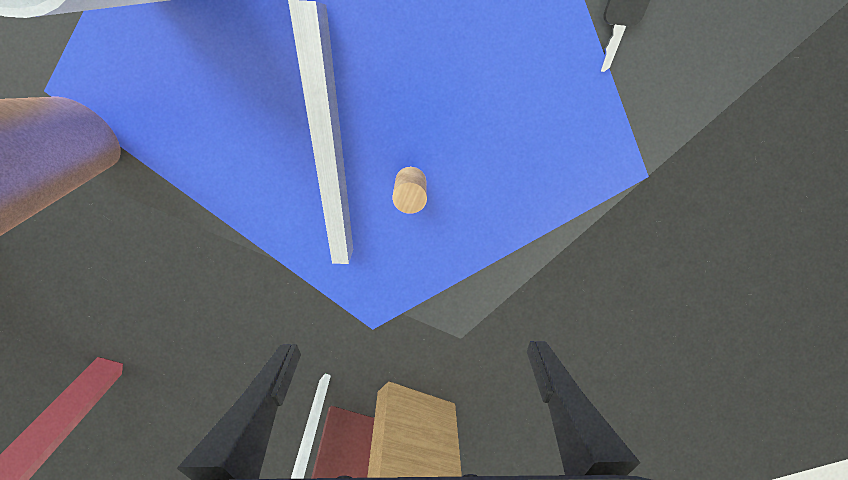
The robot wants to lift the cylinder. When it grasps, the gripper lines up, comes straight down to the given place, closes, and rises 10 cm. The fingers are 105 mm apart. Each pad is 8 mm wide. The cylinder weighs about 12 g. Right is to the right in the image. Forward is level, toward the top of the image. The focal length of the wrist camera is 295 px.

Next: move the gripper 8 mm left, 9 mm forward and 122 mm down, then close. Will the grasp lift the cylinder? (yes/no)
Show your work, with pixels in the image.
Open fingertips: (339, 205) and (474, 203)
Their height above the table: 45 mm
Way in: clear.
Between the pads: nothing. They close 11 mm short of it.
Answer: no

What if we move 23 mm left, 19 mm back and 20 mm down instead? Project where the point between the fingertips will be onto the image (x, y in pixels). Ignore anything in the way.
(374, 336)

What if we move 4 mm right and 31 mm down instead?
(422, 298)
